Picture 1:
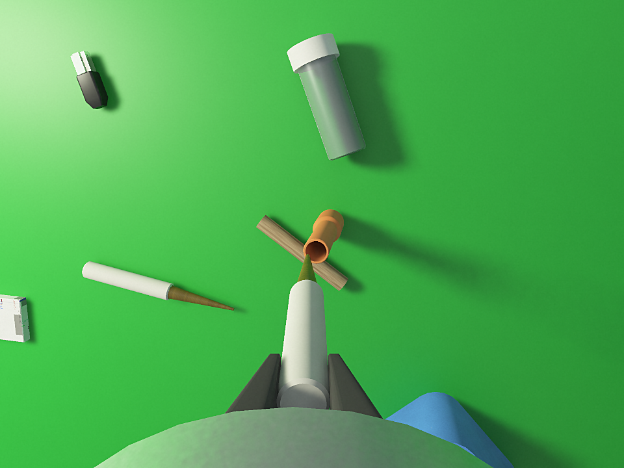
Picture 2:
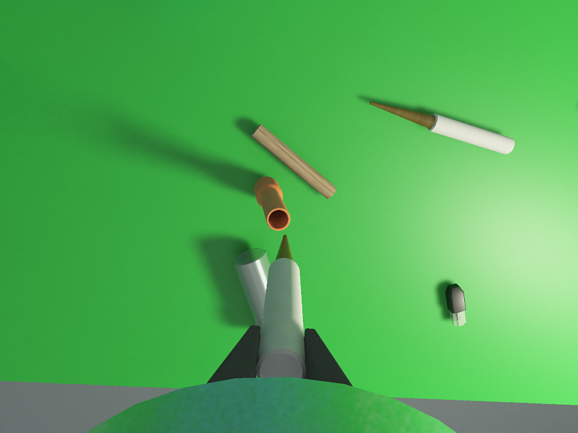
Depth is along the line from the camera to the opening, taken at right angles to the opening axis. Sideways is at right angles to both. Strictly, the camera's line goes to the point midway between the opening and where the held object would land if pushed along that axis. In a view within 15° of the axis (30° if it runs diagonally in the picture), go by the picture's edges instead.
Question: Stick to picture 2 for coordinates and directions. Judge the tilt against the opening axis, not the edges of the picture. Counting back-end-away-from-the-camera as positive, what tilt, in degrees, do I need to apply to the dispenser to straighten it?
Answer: 5 degrees

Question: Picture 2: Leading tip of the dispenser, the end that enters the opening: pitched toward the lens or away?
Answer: Away

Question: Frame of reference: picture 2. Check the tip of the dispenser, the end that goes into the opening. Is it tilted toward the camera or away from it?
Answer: Away from it

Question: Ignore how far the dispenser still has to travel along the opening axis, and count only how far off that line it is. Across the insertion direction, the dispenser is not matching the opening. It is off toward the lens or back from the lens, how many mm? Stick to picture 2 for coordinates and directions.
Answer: Back from the lens, 3.6 mm.

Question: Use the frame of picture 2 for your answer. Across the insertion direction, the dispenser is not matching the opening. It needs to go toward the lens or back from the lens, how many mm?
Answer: Toward the lens, 3.6 mm.

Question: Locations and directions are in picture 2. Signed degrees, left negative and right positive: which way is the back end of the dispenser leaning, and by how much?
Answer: -7°
